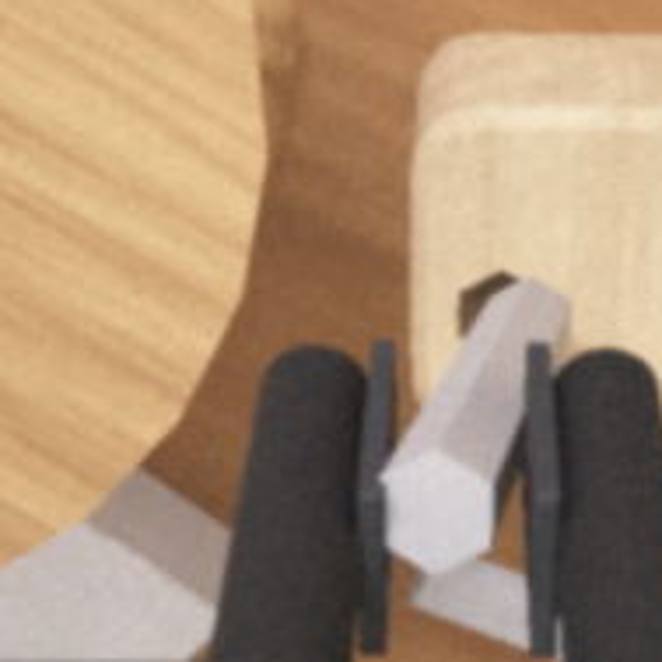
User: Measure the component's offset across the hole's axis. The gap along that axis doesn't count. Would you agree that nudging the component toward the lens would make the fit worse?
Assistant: Yes
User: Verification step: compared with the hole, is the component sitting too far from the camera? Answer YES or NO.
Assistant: NO
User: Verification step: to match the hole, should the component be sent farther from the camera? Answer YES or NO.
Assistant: YES
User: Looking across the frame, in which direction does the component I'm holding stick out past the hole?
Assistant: To the right.
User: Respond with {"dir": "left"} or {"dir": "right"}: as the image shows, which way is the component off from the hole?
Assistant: {"dir": "right"}
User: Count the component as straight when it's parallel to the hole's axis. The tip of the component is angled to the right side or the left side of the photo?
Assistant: It is angled to the right side.
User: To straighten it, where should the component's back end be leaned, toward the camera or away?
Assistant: It should be leaned away from the camera.
